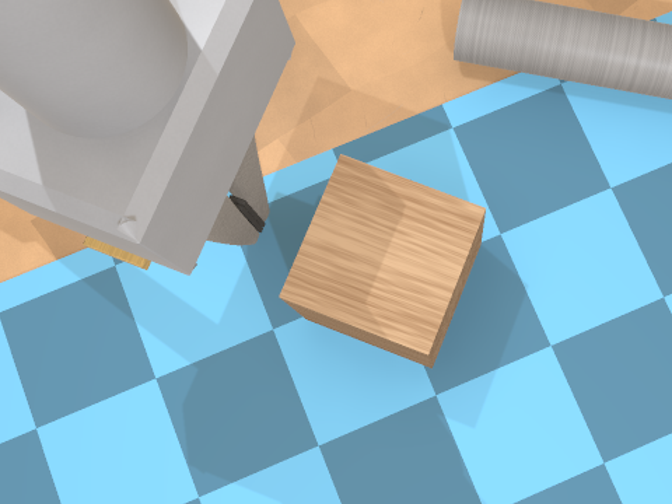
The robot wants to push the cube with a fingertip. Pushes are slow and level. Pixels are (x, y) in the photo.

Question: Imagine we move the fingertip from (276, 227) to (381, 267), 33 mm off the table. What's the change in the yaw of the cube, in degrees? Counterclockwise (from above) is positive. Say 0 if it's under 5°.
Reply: 0
